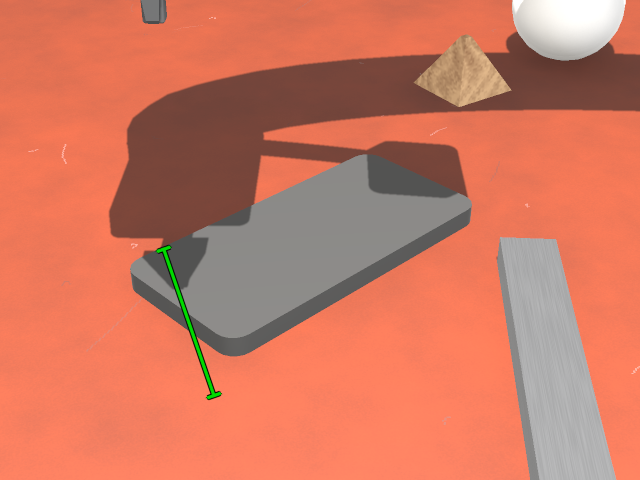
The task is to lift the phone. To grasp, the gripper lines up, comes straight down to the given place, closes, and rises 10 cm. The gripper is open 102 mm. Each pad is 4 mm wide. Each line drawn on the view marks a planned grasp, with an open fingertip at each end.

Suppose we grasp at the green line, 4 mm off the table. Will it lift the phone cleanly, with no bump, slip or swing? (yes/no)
no
